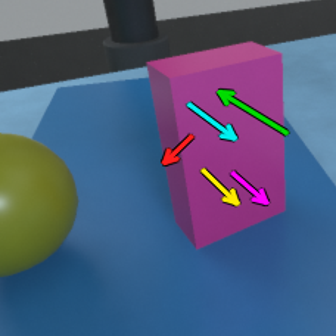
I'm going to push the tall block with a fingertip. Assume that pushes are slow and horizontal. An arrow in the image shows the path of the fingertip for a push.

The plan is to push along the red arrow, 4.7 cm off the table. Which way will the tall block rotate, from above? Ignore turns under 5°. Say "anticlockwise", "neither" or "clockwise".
anticlockwise
